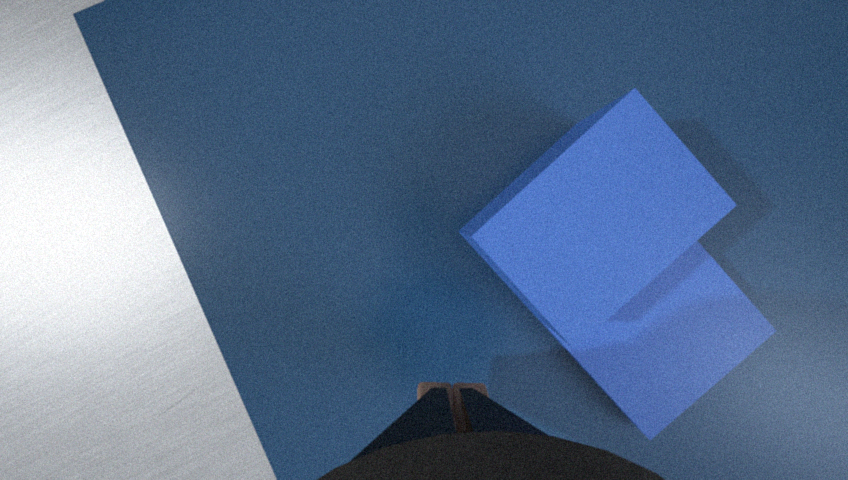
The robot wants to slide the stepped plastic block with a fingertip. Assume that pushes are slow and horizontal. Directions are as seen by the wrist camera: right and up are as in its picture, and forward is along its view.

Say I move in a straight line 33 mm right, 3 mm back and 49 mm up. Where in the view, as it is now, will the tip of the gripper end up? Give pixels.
[559, 256]

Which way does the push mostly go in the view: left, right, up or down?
up

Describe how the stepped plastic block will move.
It slides, and turns clockwise by about 15° (seen from above).
